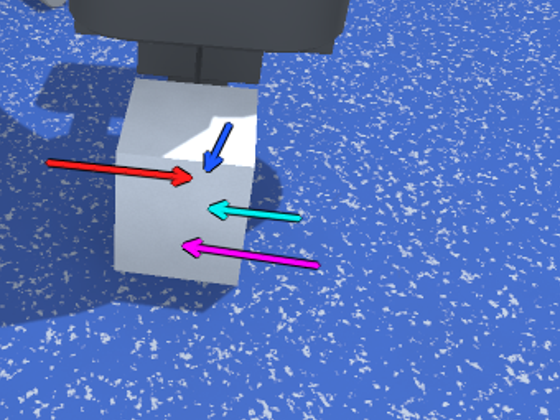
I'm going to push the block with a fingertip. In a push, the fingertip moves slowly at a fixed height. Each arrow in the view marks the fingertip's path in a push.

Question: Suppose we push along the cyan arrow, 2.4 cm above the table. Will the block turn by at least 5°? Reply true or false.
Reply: true
